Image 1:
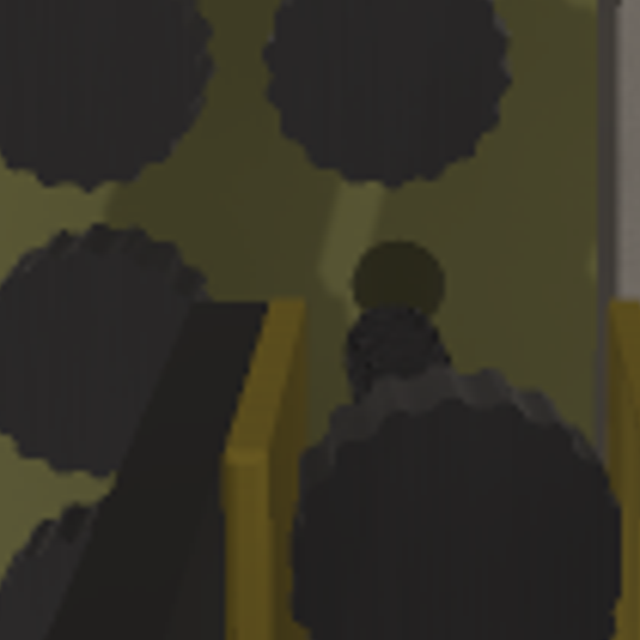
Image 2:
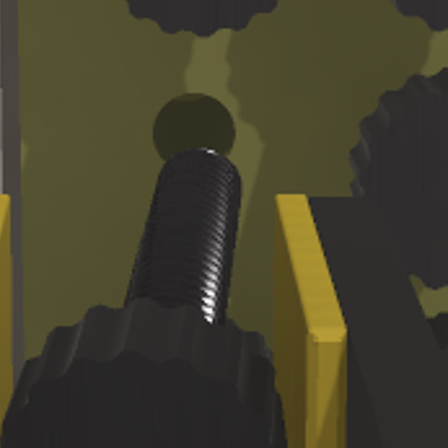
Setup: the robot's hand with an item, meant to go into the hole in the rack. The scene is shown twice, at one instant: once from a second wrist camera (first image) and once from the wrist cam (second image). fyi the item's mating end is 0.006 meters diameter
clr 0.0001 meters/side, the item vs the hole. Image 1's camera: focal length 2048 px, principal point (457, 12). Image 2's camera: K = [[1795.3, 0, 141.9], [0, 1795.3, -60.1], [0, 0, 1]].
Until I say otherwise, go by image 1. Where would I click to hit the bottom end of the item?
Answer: (392, 349)
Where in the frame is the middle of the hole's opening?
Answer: (398, 285)
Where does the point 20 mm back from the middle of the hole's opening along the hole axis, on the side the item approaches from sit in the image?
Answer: (388, 387)
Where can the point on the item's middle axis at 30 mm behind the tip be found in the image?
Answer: (440, 502)
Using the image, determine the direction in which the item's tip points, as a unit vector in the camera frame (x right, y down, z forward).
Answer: [-0.10, -0.07, 0.99]
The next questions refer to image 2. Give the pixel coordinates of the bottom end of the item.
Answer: (199, 186)
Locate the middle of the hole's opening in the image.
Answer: (194, 133)
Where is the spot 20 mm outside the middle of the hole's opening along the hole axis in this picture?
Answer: (202, 212)
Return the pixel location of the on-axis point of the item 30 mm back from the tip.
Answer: (156, 400)
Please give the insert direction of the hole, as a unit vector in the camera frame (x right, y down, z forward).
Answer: [0.00, -0.15, 0.99]
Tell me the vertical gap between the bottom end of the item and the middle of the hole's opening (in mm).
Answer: 13.8 mm
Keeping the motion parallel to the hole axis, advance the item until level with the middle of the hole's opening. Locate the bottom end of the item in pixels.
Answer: (193, 135)
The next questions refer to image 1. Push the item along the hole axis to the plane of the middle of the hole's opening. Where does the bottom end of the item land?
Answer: (398, 283)
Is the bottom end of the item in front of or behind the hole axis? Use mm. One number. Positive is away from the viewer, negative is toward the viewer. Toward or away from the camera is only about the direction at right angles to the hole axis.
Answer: -0.1
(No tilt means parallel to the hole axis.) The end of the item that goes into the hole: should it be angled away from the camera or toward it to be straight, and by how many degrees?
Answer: Toward the camera, 6°
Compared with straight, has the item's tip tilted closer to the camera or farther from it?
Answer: Farther from the camera.
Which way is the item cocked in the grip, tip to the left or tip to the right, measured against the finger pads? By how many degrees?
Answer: Left, 6 degrees
